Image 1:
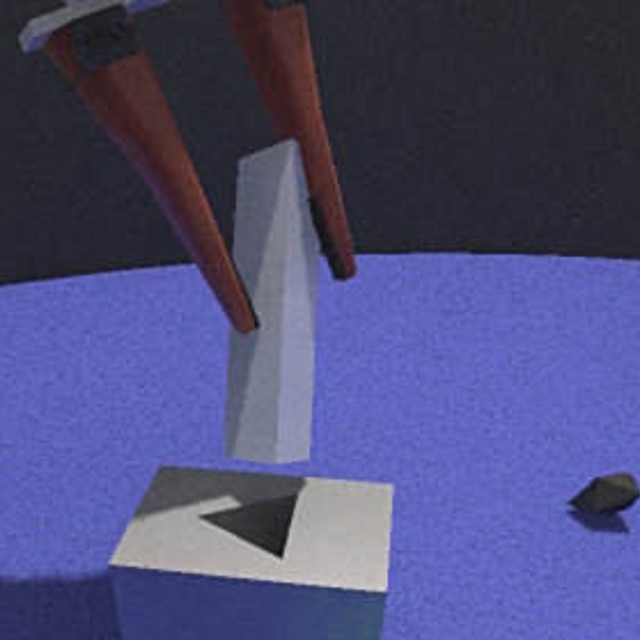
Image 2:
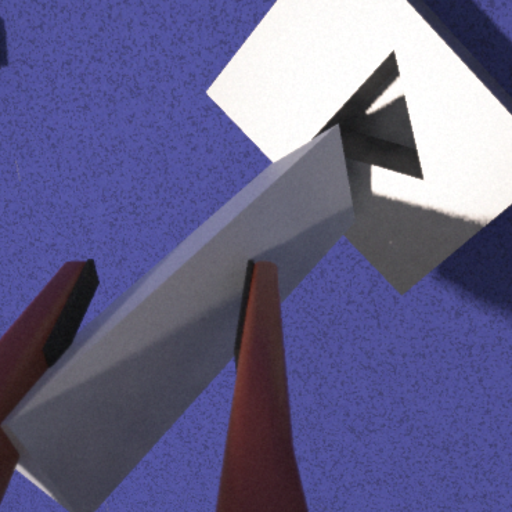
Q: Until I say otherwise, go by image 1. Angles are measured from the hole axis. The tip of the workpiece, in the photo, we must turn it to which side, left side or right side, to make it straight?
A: right
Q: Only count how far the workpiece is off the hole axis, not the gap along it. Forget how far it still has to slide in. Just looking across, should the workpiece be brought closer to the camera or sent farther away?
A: closer
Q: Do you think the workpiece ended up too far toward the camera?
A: No
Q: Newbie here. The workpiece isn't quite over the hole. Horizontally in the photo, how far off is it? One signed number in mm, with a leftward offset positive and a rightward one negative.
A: -4.0 mm
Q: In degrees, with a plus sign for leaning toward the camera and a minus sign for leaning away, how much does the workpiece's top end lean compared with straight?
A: -27.2°
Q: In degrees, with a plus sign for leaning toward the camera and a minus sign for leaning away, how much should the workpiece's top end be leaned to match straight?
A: +27.2°
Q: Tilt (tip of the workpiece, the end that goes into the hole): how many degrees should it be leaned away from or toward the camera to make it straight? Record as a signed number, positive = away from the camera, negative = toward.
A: 27.2°
